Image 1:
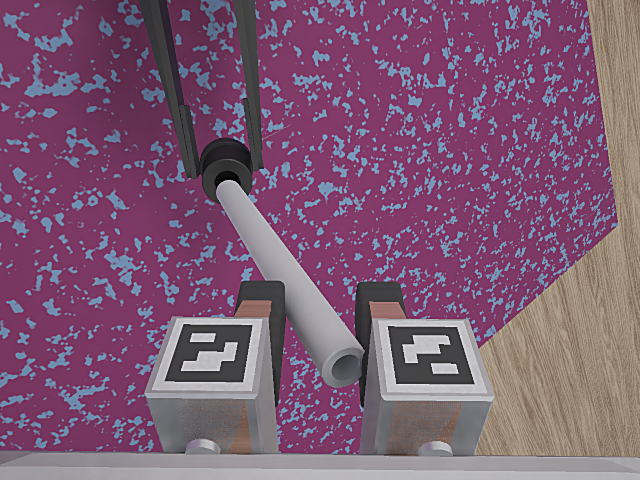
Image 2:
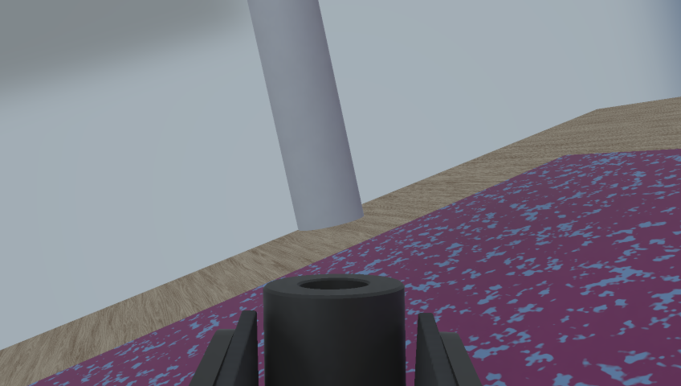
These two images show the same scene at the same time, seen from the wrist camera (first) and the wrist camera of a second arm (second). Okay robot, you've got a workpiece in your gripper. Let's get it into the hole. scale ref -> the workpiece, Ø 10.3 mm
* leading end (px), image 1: [228, 192]
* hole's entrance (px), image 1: [227, 182]
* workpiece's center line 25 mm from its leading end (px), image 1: [242, 212]
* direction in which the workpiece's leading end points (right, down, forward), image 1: [-0.37, -0.38, 0.85]
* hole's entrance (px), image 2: [333, 283]
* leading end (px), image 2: [331, 222]
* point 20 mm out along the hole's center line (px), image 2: [331, 152]
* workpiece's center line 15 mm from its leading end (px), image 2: [310, 125]
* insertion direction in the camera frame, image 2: [0.02, 1.00, 0.00]
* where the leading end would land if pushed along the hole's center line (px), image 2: [332, 283]
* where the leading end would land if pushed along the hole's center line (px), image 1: [228, 183]
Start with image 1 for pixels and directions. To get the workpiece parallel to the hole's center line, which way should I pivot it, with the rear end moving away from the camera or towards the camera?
away
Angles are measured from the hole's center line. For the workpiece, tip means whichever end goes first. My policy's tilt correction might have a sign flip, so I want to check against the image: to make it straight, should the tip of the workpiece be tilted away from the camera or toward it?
The tip should be tilted toward the camera.
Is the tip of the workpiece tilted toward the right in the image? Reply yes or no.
no
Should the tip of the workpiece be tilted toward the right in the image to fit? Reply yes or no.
yes
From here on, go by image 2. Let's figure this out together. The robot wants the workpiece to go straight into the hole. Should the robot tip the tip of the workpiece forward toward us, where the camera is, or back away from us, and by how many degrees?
Forward toward us, 4 degrees.
